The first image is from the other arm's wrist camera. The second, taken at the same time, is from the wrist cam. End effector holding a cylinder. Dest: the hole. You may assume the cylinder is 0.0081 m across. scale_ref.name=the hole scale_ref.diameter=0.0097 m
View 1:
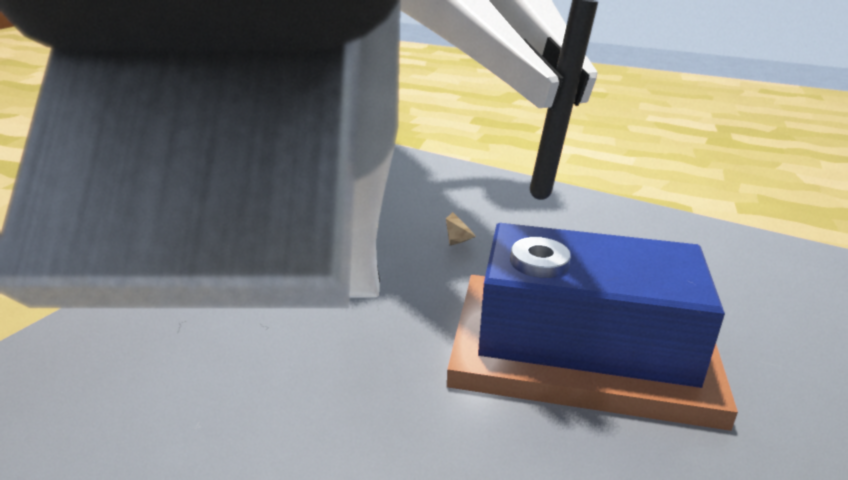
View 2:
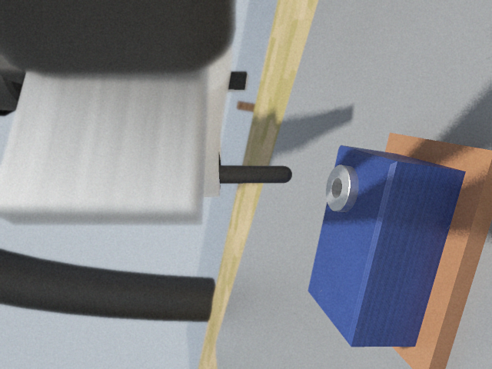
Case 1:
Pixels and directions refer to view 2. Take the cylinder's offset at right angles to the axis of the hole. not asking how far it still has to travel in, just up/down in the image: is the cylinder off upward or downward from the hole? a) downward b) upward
b

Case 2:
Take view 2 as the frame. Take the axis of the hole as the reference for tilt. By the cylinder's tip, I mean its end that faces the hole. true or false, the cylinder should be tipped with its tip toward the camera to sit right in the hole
true

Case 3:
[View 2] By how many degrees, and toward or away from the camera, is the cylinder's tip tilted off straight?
3 degrees, away from the camera.

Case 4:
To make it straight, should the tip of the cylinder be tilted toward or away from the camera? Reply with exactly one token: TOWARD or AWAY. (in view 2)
TOWARD

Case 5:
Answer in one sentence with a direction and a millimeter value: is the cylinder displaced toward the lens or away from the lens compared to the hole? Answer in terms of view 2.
It is displaced 2.4 mm away from the lens.

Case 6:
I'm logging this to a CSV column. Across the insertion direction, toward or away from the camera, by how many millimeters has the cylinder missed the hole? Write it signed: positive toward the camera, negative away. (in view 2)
-2.4

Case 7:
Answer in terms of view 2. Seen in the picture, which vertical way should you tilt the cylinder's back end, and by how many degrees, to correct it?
Up, 6°
